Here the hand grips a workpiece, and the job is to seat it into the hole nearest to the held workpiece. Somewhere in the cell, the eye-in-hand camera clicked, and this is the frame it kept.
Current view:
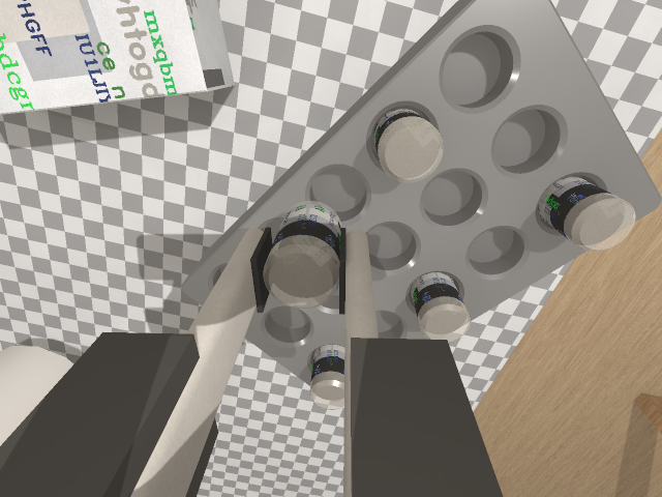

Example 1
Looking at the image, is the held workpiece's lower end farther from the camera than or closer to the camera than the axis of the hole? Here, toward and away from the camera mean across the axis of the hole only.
farther
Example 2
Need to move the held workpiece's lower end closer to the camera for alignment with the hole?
yes
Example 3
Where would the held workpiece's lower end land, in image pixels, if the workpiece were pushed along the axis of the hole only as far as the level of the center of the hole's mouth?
(317, 201)
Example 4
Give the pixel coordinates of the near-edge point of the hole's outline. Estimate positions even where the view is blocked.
(342, 168)
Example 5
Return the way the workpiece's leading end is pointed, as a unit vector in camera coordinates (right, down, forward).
[0.04, -0.47, 0.88]
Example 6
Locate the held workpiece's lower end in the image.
(312, 226)
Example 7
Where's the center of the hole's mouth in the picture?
(338, 197)
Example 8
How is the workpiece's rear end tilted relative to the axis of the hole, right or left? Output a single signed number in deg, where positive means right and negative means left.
0
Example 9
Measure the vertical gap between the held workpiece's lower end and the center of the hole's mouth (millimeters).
27.7 mm
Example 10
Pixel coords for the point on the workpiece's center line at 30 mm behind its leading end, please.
(303, 265)
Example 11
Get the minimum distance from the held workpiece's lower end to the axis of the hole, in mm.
9.9 mm
